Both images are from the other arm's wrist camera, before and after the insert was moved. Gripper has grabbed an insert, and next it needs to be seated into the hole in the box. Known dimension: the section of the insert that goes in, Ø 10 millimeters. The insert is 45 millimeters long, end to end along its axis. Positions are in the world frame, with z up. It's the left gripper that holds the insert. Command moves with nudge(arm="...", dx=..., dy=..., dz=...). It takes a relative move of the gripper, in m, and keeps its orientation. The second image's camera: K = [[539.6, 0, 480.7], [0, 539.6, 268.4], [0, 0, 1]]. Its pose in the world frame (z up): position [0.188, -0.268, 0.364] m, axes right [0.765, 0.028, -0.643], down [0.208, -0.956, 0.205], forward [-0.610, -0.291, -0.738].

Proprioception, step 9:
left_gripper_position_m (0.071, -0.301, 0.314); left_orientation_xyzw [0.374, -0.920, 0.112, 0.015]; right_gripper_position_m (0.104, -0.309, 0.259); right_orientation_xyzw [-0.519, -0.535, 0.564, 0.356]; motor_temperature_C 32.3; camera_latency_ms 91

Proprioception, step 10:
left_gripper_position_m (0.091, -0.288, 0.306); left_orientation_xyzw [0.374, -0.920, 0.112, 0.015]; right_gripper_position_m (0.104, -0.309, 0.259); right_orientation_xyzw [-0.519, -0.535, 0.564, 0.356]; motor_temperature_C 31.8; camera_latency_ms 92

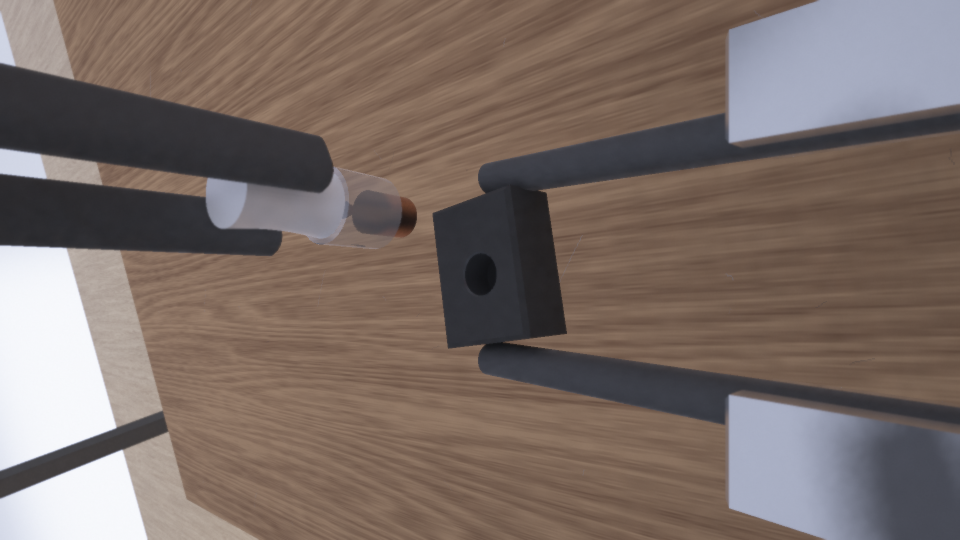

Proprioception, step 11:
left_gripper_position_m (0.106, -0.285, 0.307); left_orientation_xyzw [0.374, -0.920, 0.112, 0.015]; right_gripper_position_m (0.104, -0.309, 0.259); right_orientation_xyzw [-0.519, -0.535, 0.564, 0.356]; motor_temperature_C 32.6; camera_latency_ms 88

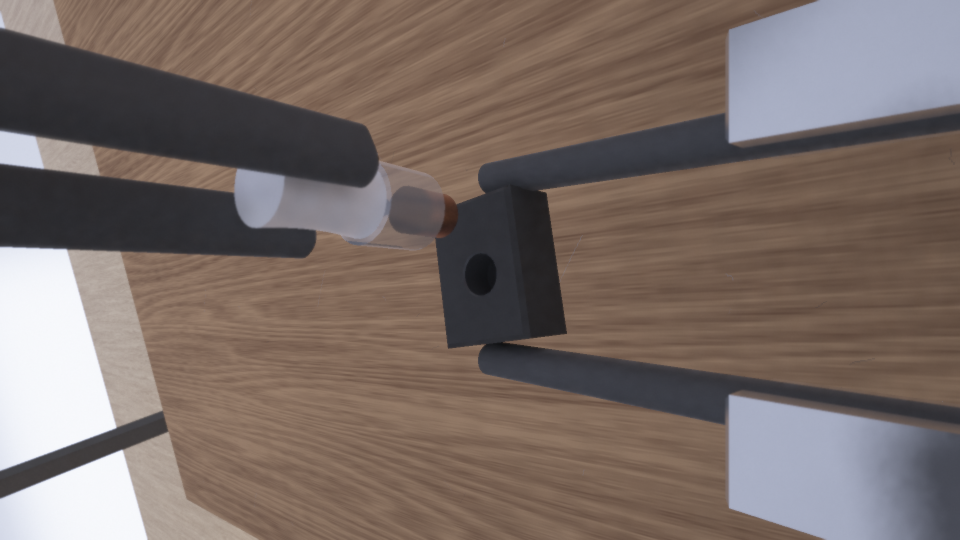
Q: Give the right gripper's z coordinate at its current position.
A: 0.259 m
